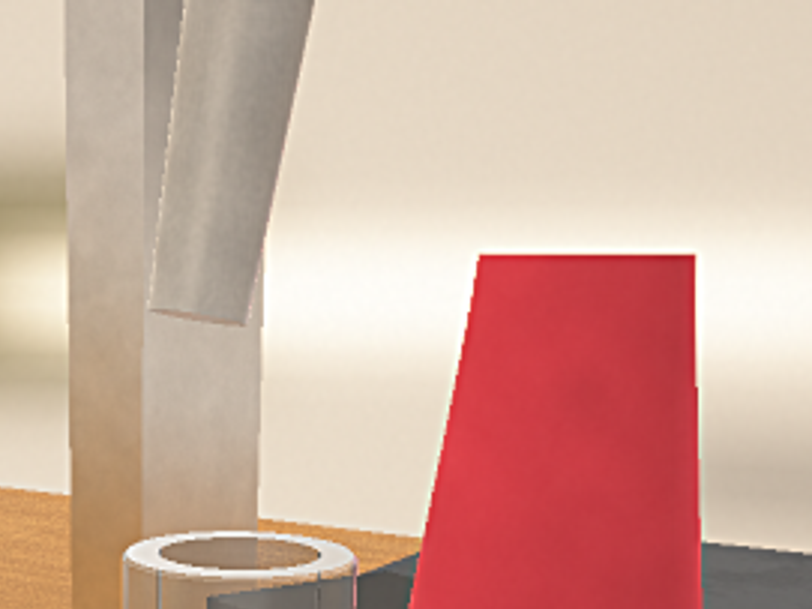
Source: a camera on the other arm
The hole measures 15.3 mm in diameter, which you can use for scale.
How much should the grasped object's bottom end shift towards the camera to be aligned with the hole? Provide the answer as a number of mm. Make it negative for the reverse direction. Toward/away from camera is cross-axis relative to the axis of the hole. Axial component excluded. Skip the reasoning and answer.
+12.8
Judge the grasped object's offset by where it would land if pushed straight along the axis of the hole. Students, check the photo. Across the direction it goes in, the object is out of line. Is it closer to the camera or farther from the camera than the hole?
Farther
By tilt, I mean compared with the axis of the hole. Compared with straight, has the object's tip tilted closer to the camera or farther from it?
Closer to the camera.
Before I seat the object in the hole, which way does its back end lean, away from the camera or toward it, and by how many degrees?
Away from the camera, by 7 degrees.
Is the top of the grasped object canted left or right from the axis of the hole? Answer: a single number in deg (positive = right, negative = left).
+9
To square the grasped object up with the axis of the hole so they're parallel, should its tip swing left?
no
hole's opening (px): (239, 552)
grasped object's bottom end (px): (197, 317)
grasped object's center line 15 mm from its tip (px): (223, 157)
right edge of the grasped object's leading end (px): (247, 325)
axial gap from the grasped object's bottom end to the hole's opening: 20.7 mm
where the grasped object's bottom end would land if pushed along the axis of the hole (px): (194, 526)
